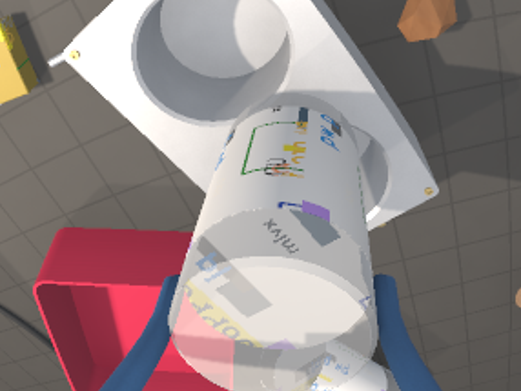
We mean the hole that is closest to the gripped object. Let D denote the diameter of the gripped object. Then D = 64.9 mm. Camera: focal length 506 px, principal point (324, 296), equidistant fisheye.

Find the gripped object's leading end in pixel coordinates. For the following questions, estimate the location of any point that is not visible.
(291, 152)
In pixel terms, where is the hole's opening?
(322, 183)
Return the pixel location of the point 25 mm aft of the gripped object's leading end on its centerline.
(289, 177)
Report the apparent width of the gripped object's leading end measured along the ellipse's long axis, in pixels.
123
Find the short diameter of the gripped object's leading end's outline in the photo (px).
107
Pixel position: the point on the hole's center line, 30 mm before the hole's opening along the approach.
(327, 218)
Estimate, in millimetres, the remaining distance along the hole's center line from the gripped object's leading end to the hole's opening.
4.2 mm
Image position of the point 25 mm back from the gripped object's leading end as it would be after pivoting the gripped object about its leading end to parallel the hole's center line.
(293, 180)
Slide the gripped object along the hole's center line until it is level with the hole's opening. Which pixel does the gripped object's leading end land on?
(291, 147)
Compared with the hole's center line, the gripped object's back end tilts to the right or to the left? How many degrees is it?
4° left
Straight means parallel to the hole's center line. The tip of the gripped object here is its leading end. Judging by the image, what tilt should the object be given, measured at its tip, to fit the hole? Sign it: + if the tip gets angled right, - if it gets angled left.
-4°
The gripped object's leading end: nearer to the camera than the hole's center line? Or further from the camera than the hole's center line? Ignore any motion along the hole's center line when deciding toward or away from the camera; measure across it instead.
nearer
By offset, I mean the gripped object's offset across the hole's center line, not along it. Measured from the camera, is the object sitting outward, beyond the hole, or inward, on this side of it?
Inward
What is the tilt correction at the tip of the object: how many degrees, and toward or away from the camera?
4° toward the camera
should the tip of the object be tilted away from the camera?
no
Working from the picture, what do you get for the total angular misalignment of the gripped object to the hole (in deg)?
6
